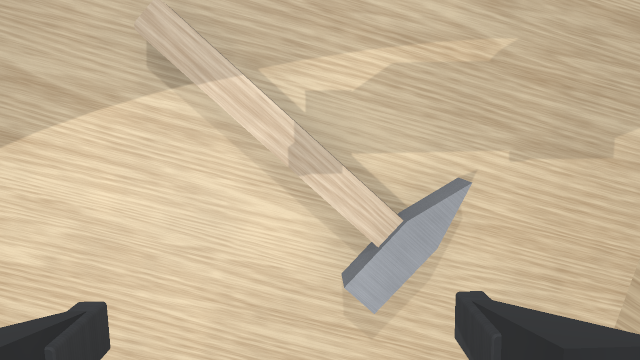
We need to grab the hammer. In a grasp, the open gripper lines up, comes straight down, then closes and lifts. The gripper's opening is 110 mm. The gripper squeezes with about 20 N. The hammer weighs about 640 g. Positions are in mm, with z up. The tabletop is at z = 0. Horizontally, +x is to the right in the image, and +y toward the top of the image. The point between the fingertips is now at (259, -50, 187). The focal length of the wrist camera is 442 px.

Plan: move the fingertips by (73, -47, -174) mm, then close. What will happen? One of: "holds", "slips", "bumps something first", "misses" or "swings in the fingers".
swings in the fingers
